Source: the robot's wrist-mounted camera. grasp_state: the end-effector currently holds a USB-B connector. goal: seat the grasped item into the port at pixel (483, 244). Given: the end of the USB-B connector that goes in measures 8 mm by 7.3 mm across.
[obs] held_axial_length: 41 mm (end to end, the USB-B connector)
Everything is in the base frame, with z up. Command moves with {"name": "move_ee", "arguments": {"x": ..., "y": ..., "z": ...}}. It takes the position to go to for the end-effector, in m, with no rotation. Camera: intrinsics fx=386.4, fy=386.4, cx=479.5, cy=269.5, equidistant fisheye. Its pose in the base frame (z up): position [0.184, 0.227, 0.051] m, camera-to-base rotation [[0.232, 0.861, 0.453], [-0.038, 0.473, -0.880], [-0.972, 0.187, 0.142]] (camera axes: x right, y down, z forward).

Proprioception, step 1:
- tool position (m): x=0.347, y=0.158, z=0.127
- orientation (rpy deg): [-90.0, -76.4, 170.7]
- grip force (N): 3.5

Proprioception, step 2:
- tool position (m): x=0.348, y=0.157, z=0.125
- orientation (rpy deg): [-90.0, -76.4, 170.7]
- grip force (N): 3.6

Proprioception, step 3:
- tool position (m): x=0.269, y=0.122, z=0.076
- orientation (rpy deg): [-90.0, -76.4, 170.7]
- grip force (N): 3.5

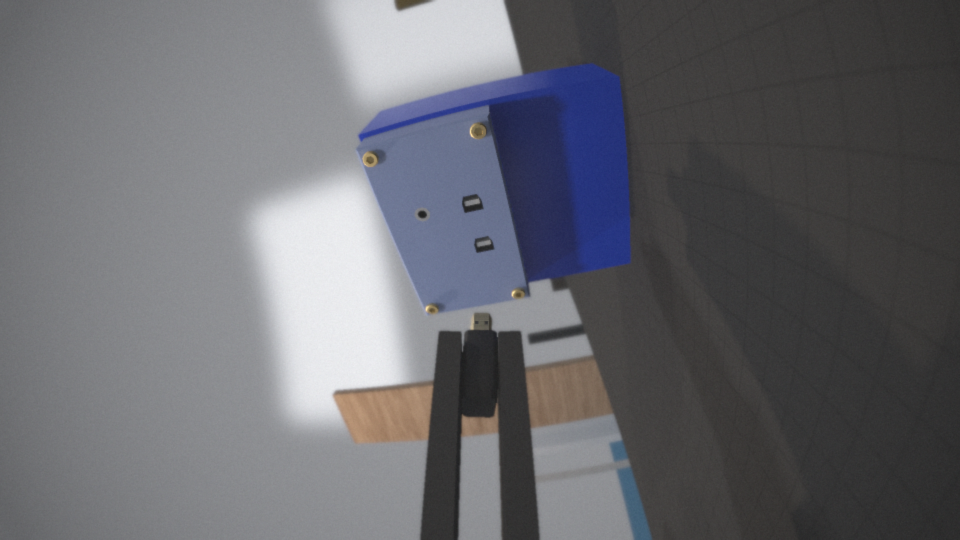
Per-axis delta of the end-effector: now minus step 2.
x=-0.079, y=-0.035, z=-0.049

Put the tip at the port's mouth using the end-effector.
{"name": "move_ee", "arguments": {"x": 0.255, "y": 0.085, "z": 0.073}}
